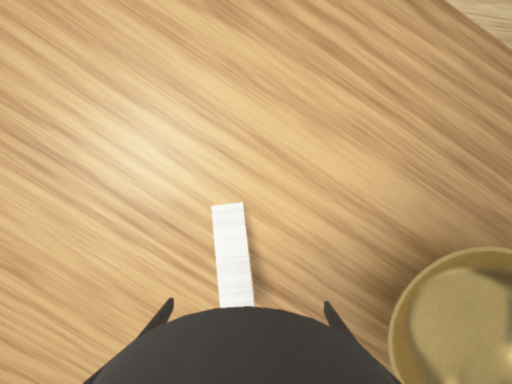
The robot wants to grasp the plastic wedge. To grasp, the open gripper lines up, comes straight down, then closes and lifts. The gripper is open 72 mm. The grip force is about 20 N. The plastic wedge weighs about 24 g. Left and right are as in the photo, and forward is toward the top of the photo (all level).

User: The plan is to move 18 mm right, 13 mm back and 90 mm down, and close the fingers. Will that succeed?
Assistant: No.

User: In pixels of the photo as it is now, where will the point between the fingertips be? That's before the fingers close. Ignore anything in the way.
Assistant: [273, 265]

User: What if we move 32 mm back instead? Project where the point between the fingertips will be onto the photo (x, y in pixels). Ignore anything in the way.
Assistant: [249, 368]

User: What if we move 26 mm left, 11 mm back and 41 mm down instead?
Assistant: [207, 290]

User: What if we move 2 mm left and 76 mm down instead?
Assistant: [248, 254]

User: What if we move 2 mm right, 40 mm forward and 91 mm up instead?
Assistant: [254, 342]

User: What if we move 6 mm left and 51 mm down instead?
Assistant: [240, 267]

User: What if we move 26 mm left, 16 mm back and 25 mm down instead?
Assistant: [204, 310]

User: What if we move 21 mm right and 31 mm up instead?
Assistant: [305, 344]

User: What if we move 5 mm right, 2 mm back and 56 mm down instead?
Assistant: [257, 266]
